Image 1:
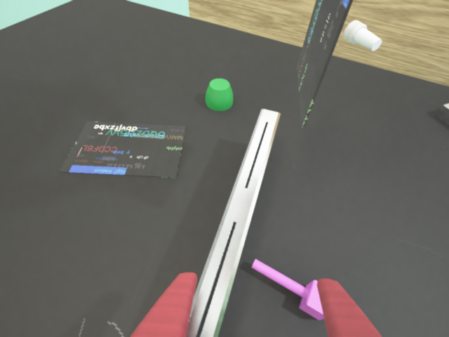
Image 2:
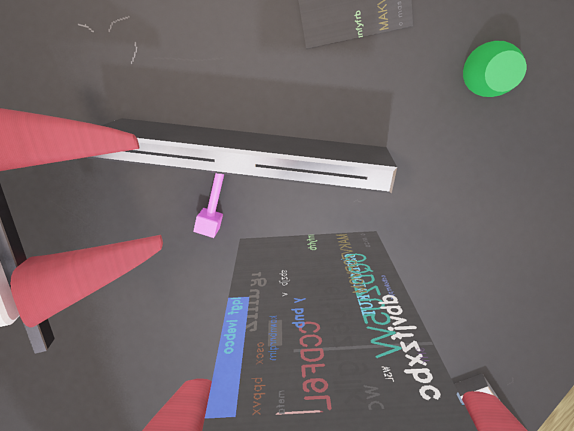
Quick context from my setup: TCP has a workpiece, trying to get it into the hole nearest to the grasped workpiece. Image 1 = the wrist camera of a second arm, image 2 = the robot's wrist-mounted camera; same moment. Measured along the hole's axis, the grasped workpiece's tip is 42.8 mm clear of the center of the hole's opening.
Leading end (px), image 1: x=299, y=92
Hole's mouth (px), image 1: x=257, y=151
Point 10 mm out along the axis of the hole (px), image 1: x=260, y=139
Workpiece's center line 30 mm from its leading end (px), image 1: x=324, y=16
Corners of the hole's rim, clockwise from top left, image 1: x=266, y=122, x=268, y=122, x=247, y=186, x=245, y=186
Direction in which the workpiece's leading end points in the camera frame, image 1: [-0.08, 0.69, 0.72]
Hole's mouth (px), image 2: x=310, y=171
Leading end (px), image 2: x=308, y=235
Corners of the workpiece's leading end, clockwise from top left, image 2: x=243, y=238, x=372, y=231, x=372, y=233, x=243, y=240
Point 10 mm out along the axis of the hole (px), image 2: x=309, y=178
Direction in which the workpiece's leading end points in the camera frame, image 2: [-0.02, -0.42, 0.91]
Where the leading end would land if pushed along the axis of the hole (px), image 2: x=312, y=196
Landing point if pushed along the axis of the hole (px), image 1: x=279, y=153

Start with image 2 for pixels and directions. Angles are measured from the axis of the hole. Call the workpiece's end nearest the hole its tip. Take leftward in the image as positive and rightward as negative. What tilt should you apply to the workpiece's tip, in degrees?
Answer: -7°

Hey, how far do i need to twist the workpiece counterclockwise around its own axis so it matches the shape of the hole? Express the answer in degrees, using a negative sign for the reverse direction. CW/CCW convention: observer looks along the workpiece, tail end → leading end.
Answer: -8

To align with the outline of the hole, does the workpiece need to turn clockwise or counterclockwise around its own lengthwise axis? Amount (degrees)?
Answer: Clockwise, 8°

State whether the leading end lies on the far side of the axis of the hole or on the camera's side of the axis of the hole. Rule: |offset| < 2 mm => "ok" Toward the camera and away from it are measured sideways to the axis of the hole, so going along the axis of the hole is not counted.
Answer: Far side
